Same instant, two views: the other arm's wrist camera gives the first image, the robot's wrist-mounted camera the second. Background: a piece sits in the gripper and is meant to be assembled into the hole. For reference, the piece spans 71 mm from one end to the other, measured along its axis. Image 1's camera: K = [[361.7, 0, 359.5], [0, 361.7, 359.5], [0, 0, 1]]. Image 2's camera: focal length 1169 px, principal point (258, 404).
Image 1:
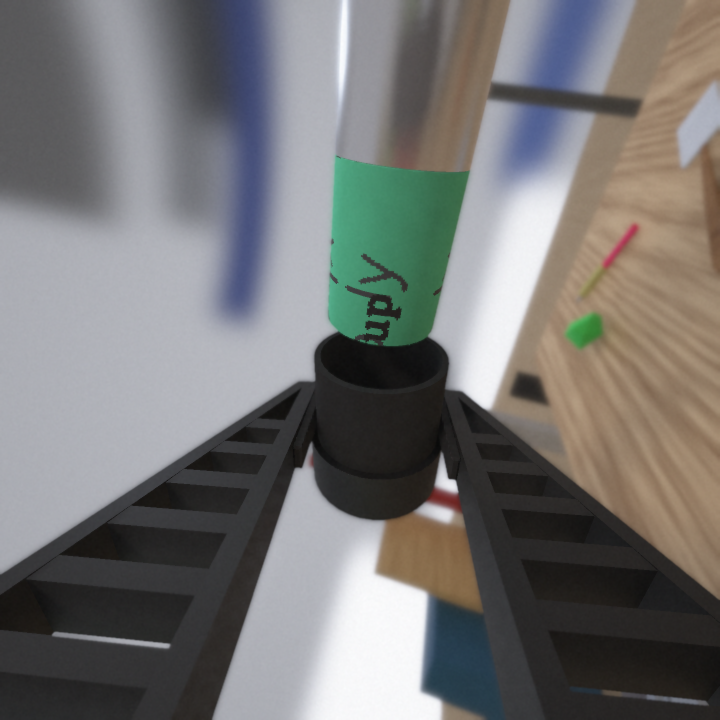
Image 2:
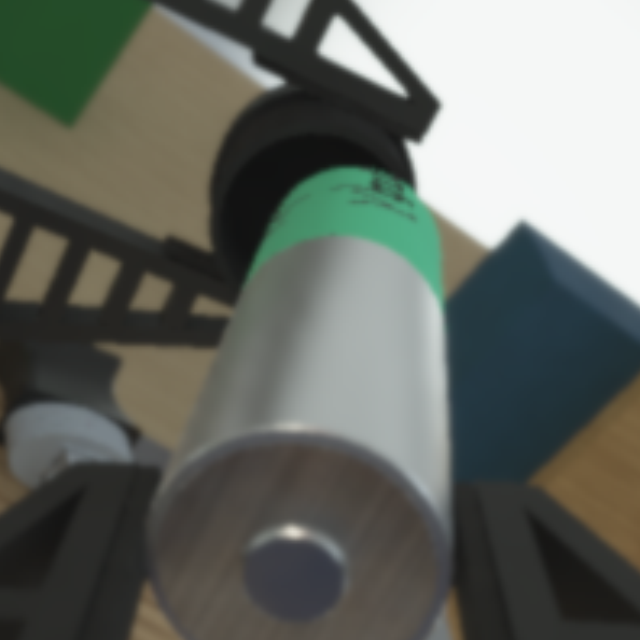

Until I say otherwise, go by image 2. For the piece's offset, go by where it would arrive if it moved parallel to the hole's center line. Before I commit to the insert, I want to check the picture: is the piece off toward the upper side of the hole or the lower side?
It's off toward the lower side in the picture.
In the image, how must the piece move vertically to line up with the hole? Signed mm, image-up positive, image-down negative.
+2 mm
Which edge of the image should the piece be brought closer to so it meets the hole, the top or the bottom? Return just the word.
top
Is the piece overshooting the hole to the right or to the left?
right
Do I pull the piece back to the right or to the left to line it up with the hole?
left
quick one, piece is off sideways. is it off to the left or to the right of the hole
to the right
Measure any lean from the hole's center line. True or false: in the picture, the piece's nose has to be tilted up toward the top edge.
False
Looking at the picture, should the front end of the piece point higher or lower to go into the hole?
lower
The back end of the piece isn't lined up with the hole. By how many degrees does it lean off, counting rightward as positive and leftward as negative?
-5°
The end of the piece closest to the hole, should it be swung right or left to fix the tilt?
It should be swung left.
